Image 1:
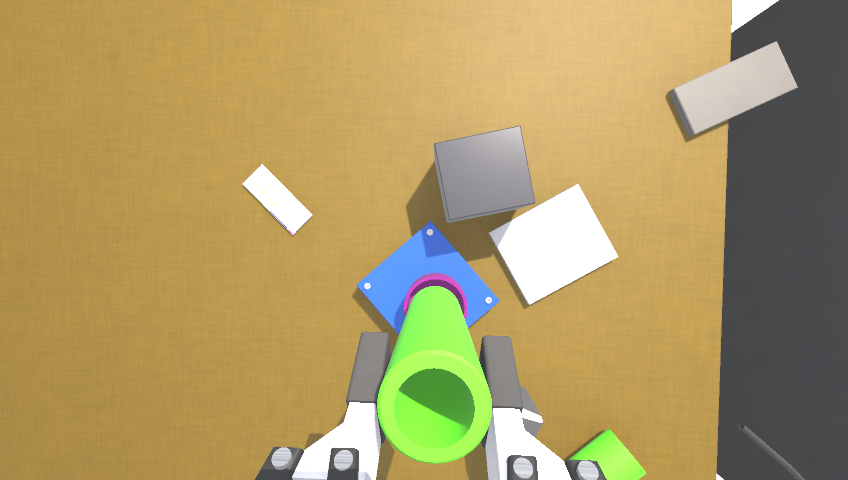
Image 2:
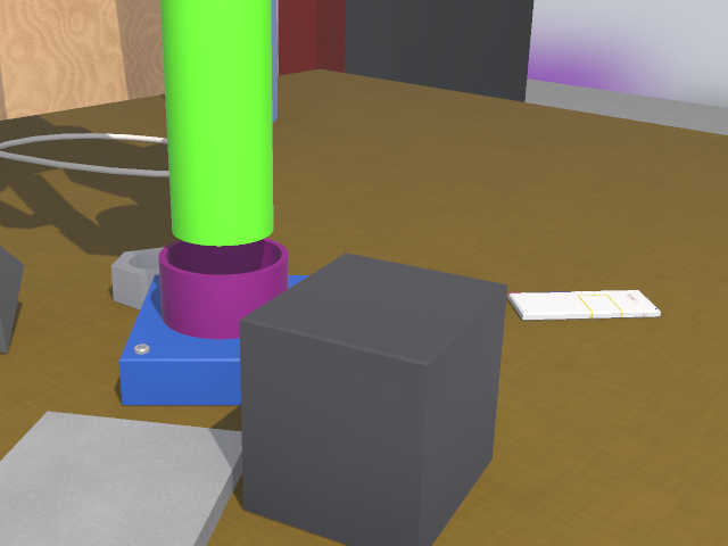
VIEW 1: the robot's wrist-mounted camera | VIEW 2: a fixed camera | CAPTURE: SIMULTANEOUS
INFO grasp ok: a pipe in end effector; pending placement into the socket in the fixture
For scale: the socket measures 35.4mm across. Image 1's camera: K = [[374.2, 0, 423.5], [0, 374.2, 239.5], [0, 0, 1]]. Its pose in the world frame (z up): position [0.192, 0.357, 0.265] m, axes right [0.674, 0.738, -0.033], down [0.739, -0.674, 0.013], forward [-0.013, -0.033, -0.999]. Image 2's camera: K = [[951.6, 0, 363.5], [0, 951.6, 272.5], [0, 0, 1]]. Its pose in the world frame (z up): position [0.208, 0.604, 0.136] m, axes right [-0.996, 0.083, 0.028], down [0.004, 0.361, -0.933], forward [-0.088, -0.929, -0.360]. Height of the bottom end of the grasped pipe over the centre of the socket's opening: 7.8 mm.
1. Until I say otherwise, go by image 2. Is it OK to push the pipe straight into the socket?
Yes. It's lined up and straight, so push it straight in.
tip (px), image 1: x=434, y=311
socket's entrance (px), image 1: x=435, y=308
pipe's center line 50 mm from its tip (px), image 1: x=434, y=334
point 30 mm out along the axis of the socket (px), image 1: x=435, y=318
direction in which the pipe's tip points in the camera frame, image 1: [0.03, -0.01, 1.00]
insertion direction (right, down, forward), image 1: [0.03, -0.01, 1.00]
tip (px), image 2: x=223, y=229
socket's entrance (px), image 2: x=224, y=254
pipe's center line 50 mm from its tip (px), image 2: x=218, y=63
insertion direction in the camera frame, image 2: [-0.03, 0.93, 0.36]
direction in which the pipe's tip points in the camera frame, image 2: [-0.02, 0.93, 0.36]
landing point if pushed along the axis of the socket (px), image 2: x=223, y=253
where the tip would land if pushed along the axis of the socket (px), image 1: x=434, y=309
